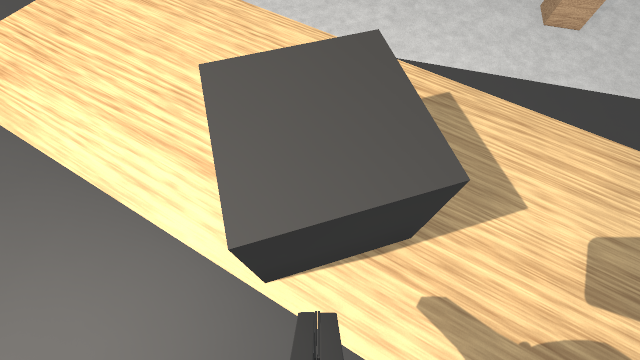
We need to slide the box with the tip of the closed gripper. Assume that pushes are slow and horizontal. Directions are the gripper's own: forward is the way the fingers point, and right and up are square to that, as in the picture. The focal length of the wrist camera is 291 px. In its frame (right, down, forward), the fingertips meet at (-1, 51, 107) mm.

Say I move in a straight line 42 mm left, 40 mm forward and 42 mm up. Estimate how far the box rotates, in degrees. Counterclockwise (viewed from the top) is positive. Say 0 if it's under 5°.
-25

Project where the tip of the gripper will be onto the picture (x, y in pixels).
(227, 177)

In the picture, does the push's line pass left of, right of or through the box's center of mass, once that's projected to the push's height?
Left of it
